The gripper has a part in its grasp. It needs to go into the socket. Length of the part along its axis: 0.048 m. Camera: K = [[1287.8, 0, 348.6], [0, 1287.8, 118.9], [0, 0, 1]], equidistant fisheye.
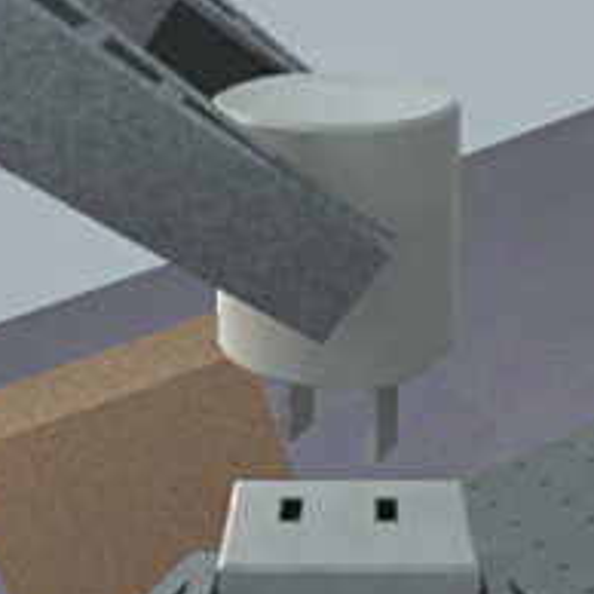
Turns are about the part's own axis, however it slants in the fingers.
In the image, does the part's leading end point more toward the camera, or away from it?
away
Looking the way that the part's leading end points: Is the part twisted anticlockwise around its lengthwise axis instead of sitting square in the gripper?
no
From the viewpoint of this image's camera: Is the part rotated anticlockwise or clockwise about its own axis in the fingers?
clockwise
